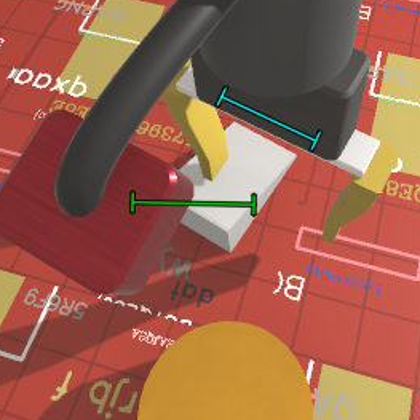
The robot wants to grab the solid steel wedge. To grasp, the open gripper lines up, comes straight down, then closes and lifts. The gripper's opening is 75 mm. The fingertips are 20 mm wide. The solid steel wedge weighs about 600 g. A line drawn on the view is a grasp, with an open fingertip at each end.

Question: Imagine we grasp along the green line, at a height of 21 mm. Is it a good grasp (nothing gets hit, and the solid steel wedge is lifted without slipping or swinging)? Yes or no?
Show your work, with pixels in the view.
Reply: Open fingertips: [132, 202] and [253, 204]
Way in: a finger hits the solid steel wedge at [254, 201].
Answer: No
